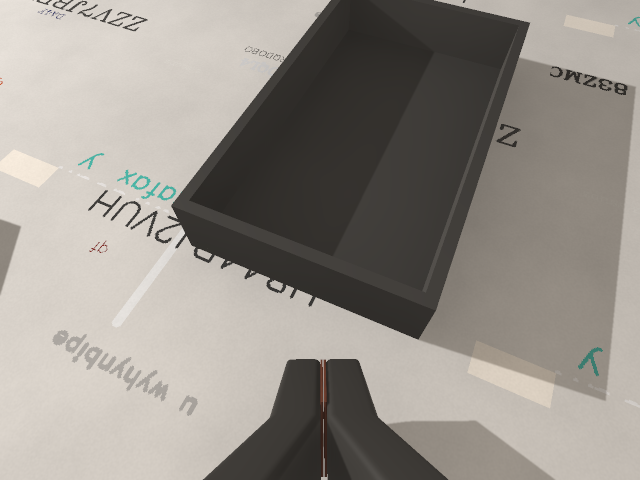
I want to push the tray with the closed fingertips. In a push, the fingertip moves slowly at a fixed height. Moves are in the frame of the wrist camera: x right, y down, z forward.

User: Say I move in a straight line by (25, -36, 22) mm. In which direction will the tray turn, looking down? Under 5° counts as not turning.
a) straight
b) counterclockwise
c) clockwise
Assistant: b

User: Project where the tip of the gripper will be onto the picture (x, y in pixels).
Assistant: (399, 257)

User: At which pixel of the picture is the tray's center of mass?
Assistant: (374, 133)

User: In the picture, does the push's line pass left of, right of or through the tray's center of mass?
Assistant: Right of it
